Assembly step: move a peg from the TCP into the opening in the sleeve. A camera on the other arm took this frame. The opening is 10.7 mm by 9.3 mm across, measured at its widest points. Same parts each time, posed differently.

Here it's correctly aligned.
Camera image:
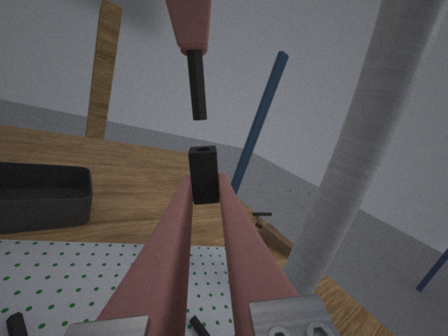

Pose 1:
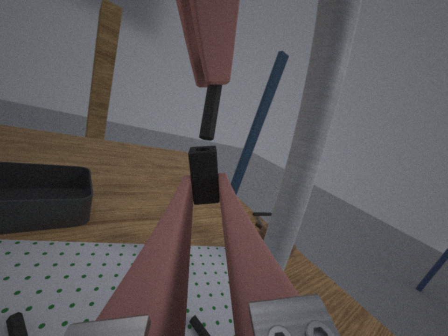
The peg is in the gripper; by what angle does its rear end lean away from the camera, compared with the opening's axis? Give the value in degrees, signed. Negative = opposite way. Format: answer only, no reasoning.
25.8
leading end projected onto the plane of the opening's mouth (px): (207, 149)
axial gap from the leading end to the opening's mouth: 7.4 mm

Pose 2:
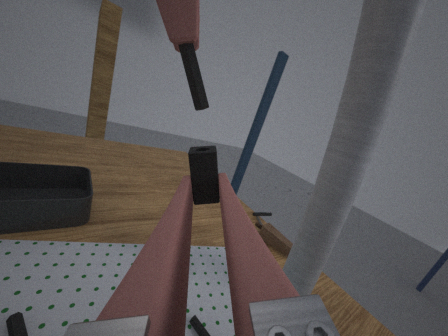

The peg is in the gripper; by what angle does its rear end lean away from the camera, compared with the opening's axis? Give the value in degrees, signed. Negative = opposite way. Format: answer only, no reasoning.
13.9
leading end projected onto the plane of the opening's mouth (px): (205, 149)
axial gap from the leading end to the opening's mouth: 27.2 mm

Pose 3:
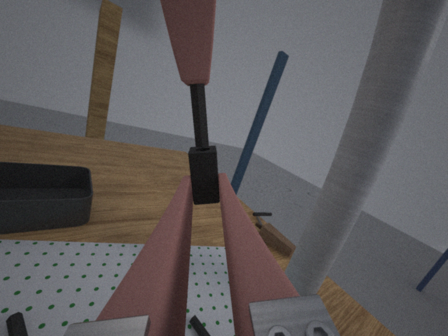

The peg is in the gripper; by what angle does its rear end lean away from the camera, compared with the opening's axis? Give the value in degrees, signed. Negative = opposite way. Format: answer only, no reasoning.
0.2
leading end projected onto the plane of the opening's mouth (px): (202, 149)
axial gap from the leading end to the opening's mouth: 2.4 mm

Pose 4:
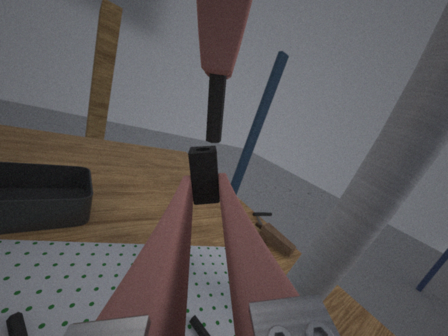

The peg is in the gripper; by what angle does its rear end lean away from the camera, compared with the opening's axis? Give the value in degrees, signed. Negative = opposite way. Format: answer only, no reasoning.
-4.7
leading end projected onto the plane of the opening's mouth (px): (214, 150)
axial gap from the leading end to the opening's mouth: 6.2 mm

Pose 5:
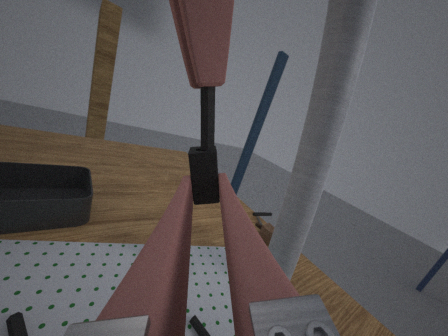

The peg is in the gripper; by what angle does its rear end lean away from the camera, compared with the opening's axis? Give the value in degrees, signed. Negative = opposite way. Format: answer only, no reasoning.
1.7
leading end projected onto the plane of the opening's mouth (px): (207, 149)
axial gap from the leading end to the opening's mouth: 0.6 mm

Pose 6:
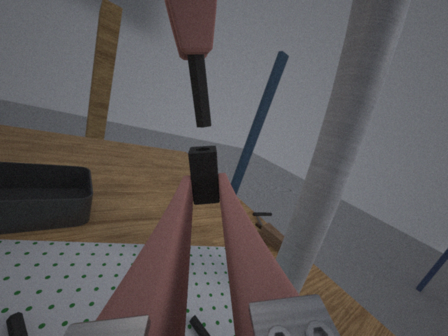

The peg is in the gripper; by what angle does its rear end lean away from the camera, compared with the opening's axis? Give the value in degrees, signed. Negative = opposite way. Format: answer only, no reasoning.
-1.9
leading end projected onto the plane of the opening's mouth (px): (206, 150)
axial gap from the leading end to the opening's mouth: 16.3 mm

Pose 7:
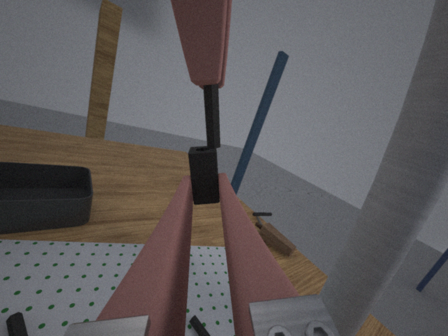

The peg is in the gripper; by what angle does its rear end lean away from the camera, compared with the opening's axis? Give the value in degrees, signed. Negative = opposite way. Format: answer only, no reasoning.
-6.3
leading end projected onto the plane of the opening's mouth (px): (213, 147)
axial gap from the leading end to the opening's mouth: 0.7 mm
